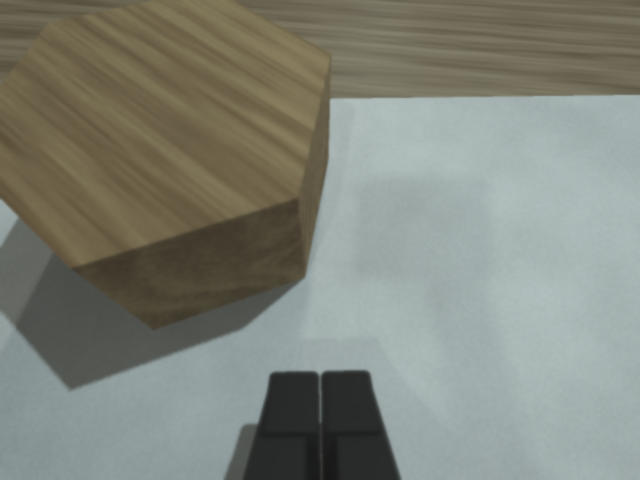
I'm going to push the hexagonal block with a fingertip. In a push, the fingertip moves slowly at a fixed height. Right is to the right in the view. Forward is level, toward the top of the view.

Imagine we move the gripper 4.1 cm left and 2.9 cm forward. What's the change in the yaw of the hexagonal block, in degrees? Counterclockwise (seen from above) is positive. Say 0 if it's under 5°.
-19

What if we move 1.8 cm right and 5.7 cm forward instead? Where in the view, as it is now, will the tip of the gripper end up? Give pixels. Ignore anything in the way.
(390, 170)

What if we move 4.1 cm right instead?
(526, 400)

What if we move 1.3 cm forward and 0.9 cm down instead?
(319, 345)

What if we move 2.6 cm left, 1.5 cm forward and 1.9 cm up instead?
(173, 293)
